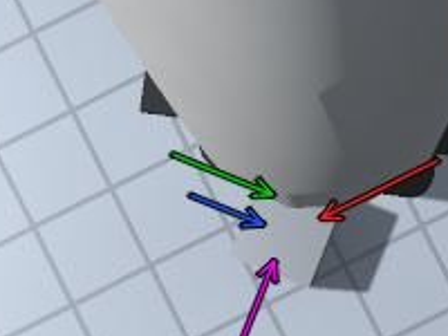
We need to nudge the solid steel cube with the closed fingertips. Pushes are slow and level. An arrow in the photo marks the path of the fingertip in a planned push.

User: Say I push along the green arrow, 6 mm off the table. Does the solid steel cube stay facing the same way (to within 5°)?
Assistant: No
